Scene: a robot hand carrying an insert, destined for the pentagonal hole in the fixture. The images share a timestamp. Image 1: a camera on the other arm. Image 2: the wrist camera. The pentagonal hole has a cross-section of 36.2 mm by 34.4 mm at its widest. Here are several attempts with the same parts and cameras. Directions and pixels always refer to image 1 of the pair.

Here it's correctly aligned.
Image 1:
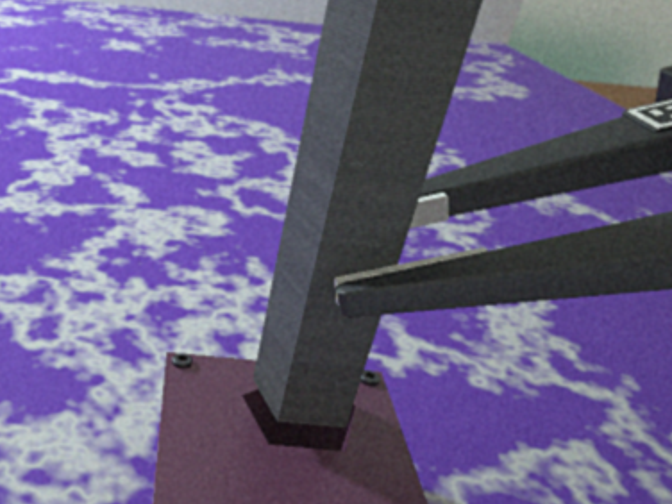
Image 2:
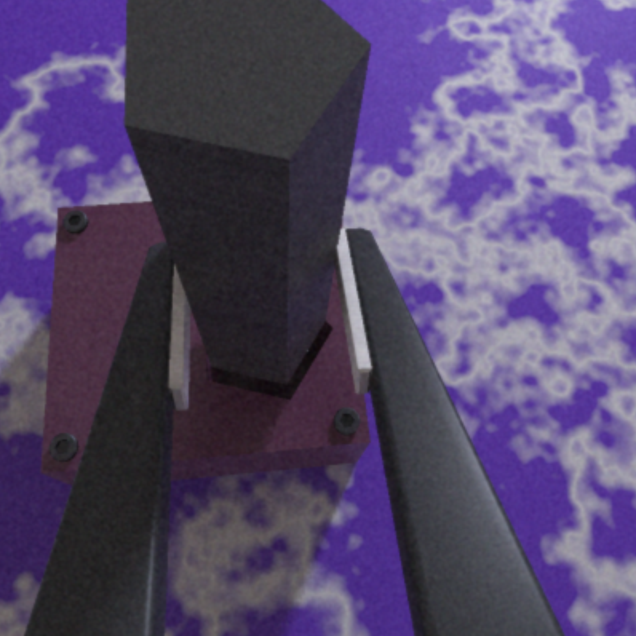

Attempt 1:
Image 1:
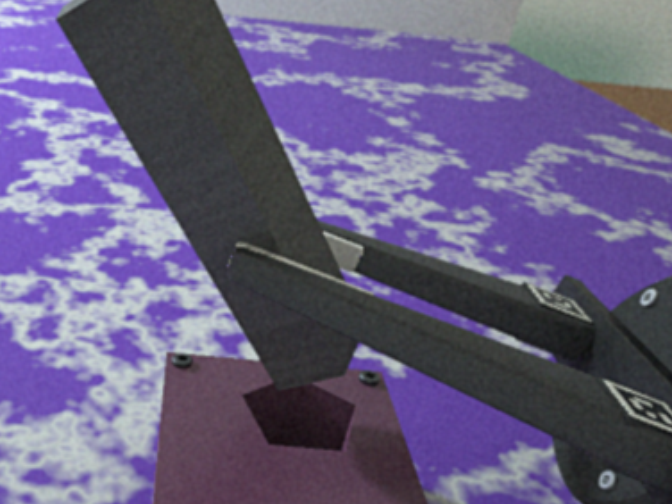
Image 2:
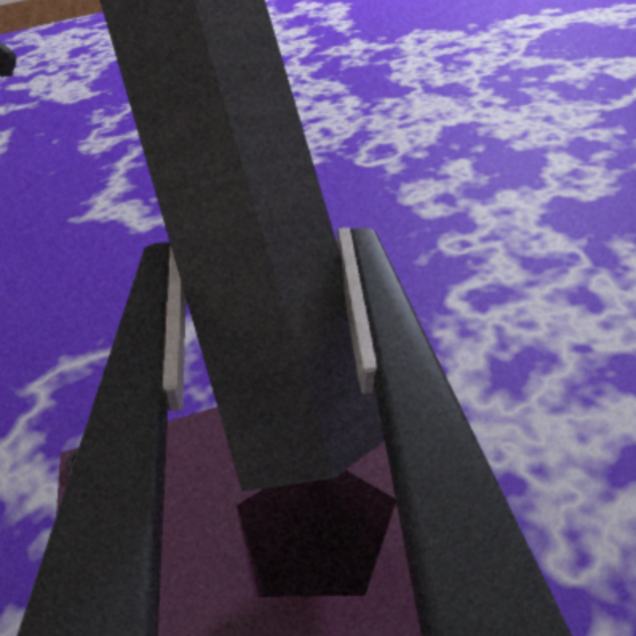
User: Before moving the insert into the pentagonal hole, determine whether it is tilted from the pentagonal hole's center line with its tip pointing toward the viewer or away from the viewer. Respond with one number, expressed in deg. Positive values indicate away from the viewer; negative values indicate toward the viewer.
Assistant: +12
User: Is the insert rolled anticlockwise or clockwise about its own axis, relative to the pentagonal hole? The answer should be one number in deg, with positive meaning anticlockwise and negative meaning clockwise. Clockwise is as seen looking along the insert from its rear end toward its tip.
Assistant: -12
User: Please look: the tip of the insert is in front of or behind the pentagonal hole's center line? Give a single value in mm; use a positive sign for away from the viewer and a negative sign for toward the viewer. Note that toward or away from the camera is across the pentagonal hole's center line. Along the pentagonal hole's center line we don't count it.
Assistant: +3.1
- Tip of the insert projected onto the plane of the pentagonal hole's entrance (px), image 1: (299,405)

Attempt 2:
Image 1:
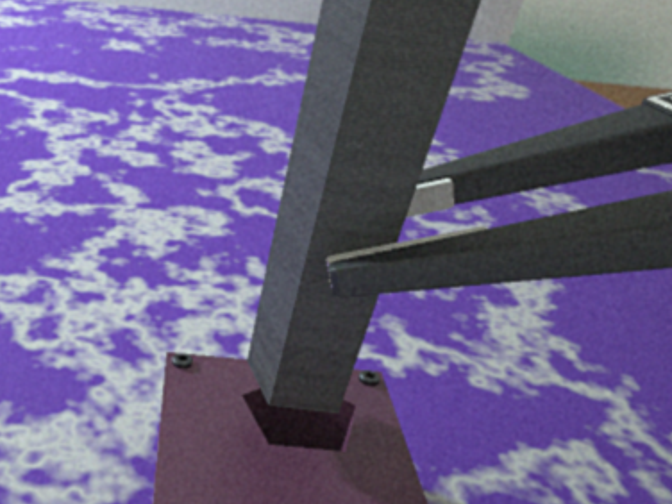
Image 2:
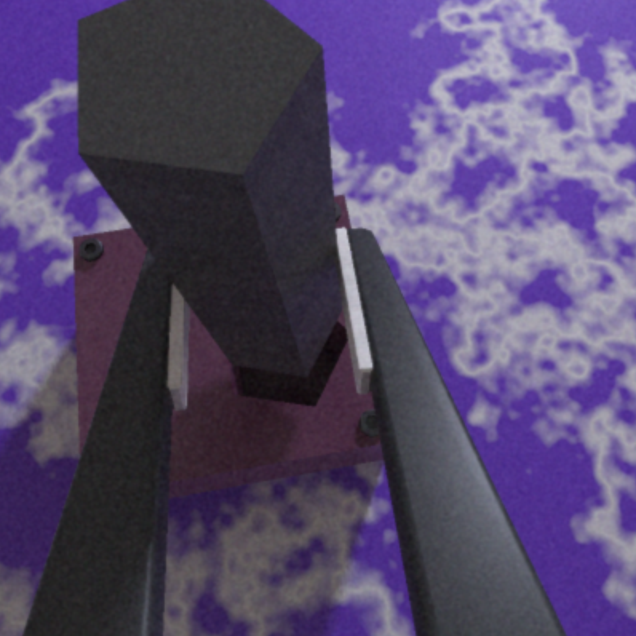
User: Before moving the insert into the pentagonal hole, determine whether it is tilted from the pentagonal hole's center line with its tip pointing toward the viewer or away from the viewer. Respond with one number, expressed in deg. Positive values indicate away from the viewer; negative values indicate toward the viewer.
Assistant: +3
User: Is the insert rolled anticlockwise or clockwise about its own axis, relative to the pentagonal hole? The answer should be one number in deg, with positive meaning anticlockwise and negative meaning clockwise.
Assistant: -2
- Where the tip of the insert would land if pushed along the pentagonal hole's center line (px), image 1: (291,411)

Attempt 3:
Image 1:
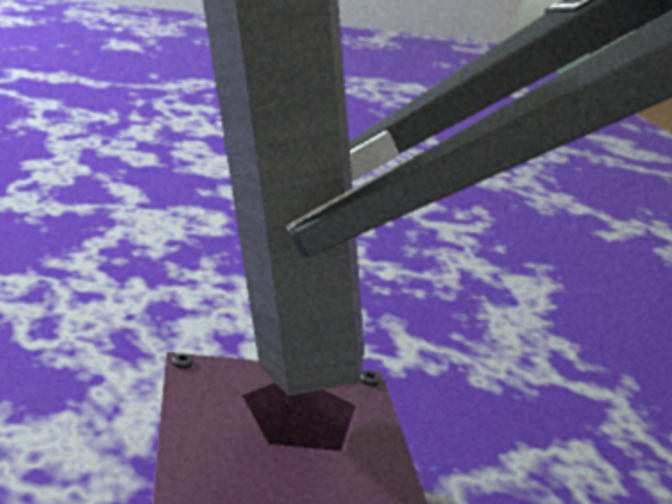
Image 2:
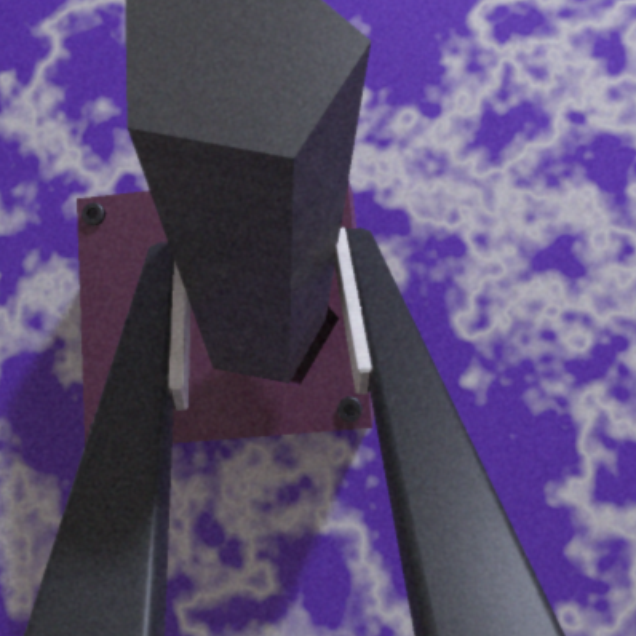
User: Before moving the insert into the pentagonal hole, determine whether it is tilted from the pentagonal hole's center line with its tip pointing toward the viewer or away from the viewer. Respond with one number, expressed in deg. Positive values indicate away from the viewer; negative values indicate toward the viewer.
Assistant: -5
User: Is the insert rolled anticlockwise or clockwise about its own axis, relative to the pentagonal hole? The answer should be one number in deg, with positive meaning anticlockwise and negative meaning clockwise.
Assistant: +3
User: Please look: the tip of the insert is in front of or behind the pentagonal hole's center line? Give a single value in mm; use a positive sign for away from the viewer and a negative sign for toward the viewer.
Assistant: +0.3
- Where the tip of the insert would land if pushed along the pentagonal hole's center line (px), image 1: (302,412)
